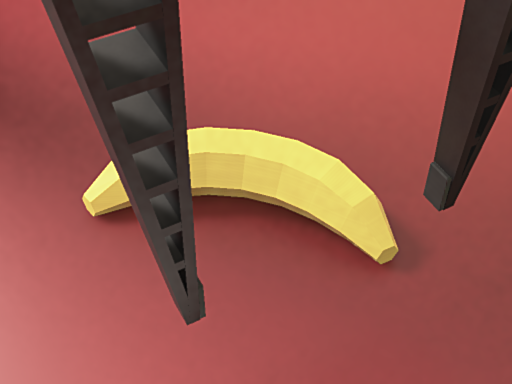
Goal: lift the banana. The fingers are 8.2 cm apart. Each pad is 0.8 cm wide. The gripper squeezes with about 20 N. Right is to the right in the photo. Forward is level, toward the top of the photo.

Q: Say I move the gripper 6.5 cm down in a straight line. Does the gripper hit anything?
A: Yes.
